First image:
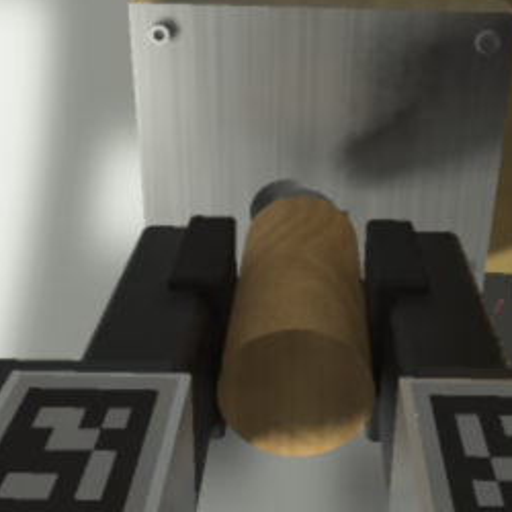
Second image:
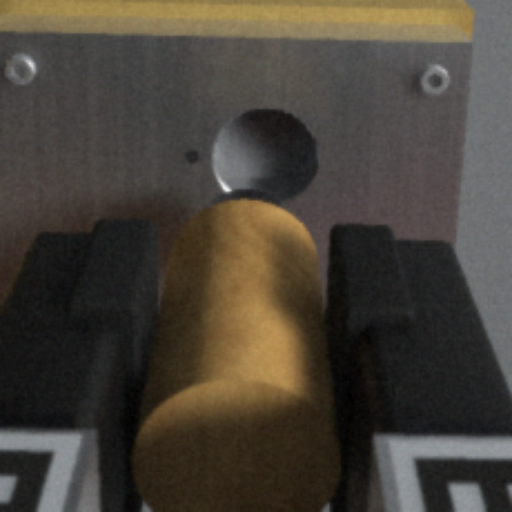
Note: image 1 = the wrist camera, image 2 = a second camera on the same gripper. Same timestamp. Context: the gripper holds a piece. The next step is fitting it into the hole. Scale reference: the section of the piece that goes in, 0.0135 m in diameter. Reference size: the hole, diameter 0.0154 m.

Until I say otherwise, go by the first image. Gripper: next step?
Tilt the piece's rear end 2.5° to the far side, pivoting on its leading end. Shift the piece 2.6 mm left and 6.0 mm to the far side. Then slide it straight in.
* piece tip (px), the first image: (302, 219)
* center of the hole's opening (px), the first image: (289, 213)
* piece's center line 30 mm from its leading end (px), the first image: (297, 346)
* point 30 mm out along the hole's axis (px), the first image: (281, 329)
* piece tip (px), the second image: (245, 230)
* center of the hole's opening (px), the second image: (265, 157)
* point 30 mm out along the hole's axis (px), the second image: (267, 277)
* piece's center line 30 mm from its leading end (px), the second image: (238, 401)
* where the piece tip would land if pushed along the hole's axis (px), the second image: (246, 193)
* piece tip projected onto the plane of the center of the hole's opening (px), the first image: (303, 188)
